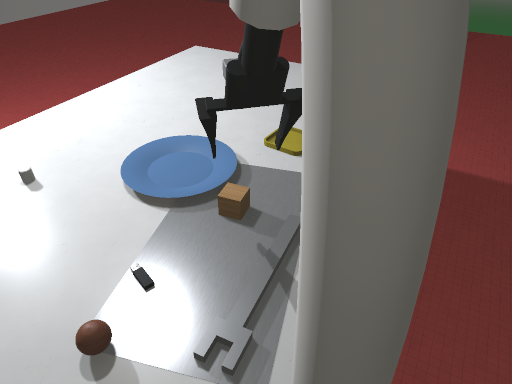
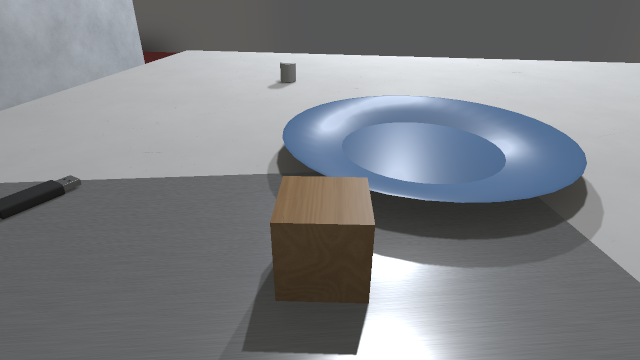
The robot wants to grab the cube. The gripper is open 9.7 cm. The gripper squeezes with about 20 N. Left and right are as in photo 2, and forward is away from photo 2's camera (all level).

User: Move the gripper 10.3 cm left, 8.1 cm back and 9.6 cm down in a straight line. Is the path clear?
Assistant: Yes
